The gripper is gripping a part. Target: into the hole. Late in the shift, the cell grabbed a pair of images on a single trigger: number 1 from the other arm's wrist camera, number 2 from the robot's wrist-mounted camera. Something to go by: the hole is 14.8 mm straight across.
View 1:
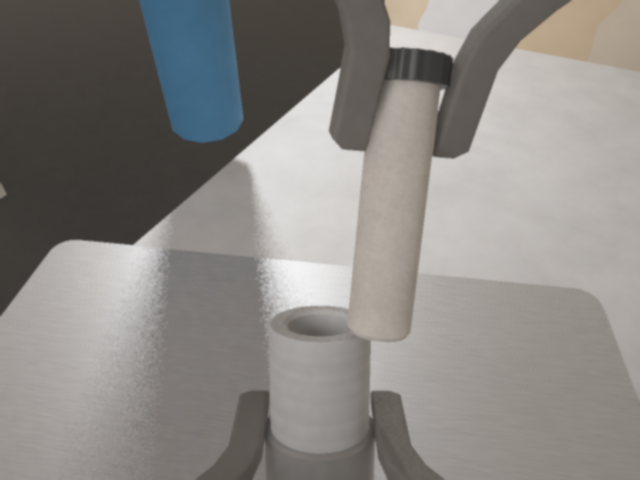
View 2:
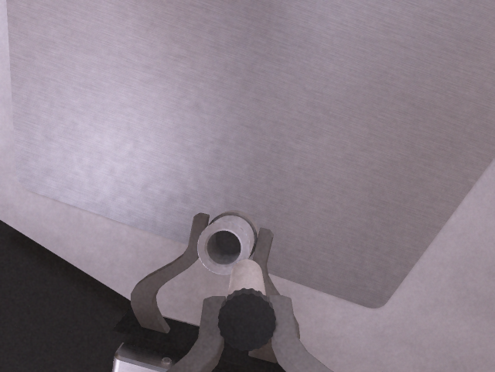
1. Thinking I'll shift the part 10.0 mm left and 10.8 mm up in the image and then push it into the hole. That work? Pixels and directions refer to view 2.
No. Swing the part's back end 5° left, pivoting on its tip. Then make that move, and slide it straight in.

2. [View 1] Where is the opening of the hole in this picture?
(320, 321)

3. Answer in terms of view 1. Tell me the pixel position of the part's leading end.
(378, 331)

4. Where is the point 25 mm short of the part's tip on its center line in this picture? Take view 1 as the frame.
(391, 213)

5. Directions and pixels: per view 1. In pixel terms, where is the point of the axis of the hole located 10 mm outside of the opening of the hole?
(320, 279)

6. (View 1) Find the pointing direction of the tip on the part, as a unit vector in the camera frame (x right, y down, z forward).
[-0.08, 0.98, 0.19]

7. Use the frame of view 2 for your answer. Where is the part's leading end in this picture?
(246, 274)

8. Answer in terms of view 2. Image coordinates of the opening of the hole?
(223, 248)

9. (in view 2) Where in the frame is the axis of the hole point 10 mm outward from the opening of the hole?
(220, 252)

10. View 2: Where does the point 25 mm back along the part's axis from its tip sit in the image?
(246, 291)

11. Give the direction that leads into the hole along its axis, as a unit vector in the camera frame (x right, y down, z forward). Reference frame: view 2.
[0.08, -0.02, 1.00]

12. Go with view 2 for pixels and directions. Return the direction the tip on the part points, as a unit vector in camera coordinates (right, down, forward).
[0.00, -0.02, 1.00]

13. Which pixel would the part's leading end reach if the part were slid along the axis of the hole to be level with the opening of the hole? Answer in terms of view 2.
(246, 273)

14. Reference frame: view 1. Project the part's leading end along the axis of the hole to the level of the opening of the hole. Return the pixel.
(378, 336)
